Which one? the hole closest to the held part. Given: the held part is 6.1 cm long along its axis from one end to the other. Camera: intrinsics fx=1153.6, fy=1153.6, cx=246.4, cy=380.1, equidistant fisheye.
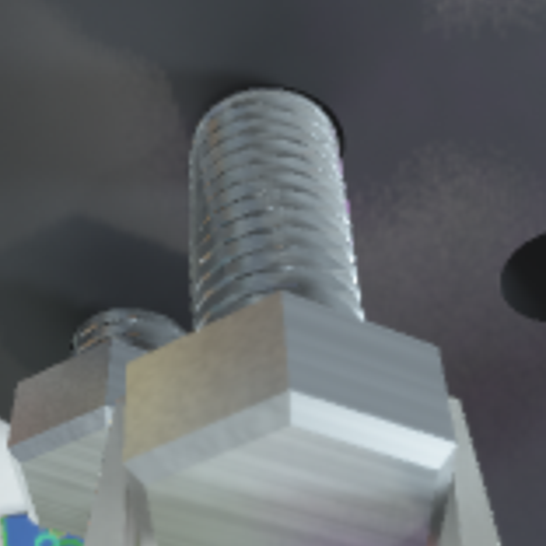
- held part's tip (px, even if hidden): [263, 145]
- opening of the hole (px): [270, 146]
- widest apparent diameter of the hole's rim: 147 px
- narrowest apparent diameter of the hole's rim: 117 px
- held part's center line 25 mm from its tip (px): [273, 272]
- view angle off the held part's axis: 37°
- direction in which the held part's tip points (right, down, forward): [-0.04, -0.75, 0.66]
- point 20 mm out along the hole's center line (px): [273, 243]
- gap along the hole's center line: 2.6 mm
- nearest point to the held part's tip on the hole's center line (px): [271, 158]
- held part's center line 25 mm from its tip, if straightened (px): [266, 272]
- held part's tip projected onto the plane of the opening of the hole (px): [263, 133]

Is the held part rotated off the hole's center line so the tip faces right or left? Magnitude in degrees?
left, 2°

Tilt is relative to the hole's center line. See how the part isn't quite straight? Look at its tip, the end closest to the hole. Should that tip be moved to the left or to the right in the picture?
Right

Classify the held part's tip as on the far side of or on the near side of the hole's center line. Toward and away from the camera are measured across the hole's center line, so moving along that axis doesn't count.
near side

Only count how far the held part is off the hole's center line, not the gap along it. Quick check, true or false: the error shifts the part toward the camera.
True
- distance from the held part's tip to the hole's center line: 2.4 mm
